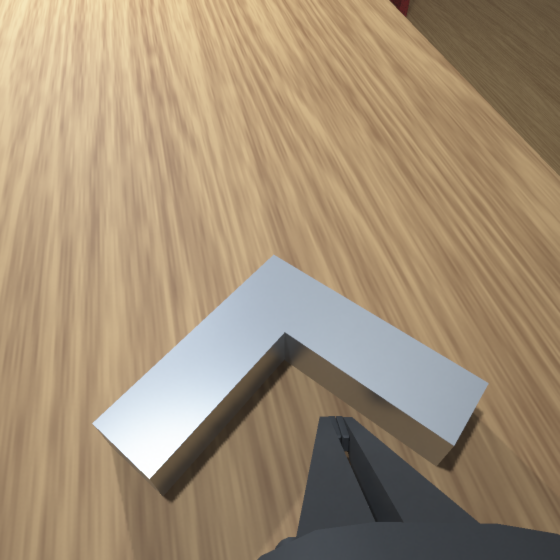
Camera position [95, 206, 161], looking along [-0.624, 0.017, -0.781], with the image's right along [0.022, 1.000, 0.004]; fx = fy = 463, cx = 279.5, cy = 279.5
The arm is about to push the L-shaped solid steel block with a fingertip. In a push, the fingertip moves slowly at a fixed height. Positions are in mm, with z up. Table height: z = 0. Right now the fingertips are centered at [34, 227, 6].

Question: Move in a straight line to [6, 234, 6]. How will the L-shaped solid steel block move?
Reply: It slides, and turns counterclockwise by about 20° (seen from above).

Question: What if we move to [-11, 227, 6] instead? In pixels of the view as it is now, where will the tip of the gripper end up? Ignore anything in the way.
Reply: [324, 312]
